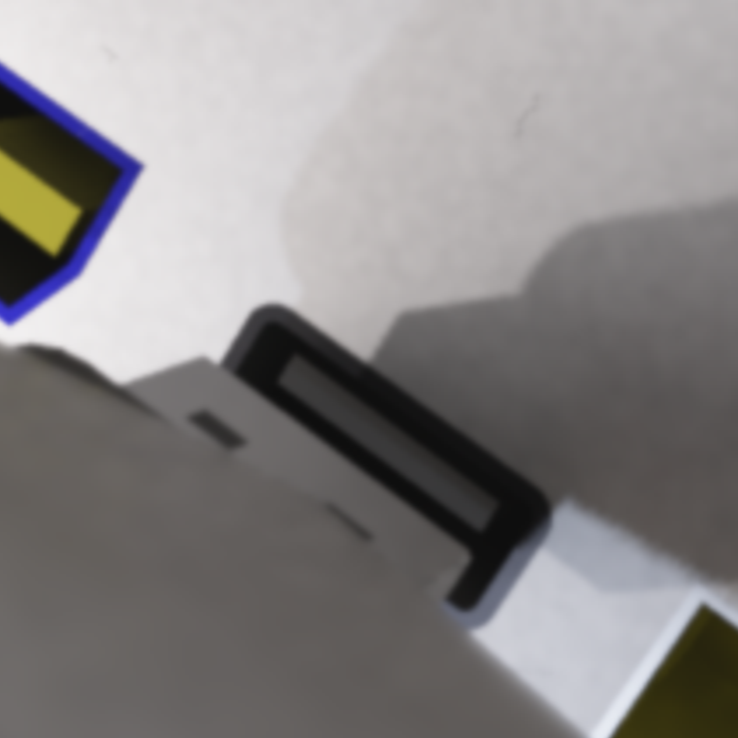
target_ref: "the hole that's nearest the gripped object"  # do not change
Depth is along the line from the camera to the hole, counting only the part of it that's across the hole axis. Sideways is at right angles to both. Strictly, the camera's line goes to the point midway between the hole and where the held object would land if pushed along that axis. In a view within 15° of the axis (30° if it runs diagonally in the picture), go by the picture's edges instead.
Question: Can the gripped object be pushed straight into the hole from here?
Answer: Yes. It's lined up and straight, so push it straight in.
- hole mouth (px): (367, 463)
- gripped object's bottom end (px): (304, 499)
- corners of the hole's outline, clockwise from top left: (269, 314), (540, 511), (469, 618), (205, 419)
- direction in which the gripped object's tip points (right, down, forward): [0.46, -0.01, 0.89]
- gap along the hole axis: 7.2 mm
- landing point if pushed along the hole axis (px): (368, 465)
